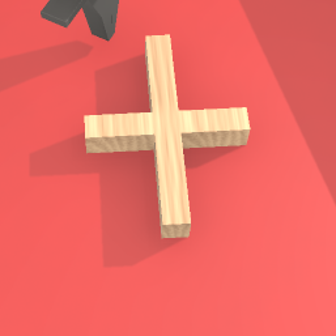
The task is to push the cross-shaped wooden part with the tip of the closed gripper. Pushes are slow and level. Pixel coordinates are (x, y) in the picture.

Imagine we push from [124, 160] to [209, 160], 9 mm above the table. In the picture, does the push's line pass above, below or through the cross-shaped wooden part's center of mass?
Below it

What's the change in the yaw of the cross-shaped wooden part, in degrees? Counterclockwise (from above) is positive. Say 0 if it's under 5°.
32
